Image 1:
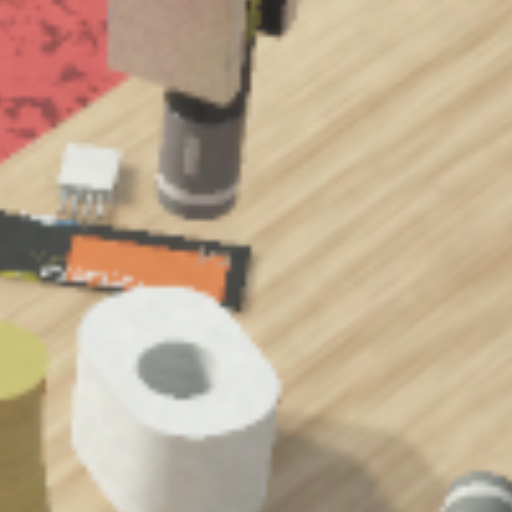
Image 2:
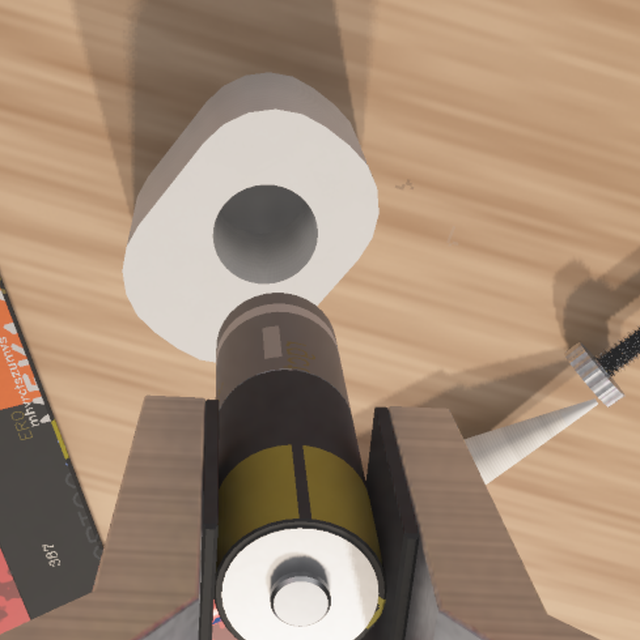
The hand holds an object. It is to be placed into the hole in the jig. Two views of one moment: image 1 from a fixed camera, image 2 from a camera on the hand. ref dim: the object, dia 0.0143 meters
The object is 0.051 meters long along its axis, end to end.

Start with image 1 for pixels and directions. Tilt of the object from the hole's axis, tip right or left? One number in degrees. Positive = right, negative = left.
0
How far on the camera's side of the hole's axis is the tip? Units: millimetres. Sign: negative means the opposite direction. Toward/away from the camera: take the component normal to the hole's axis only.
0
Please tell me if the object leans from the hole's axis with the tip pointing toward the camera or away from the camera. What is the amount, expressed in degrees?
0°
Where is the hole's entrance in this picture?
[179, 369]
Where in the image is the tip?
[196, 196]
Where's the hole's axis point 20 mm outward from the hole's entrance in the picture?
[188, 286]
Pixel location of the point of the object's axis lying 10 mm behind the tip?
[201, 151]
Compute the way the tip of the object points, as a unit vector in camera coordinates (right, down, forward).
[-0.02, 0.74, 0.67]
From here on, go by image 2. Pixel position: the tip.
[276, 346]
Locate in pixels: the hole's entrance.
[265, 235]
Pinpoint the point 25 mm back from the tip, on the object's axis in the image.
[285, 447]
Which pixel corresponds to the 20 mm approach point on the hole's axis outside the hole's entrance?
[270, 283]
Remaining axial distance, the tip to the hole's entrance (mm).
41 mm
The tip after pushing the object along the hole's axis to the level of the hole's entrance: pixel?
[265, 236]
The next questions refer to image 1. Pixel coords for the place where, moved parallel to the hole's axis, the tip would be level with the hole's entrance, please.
[178, 369]
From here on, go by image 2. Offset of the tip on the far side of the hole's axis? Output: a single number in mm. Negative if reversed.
0
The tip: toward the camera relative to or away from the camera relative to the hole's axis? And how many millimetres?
0 mm
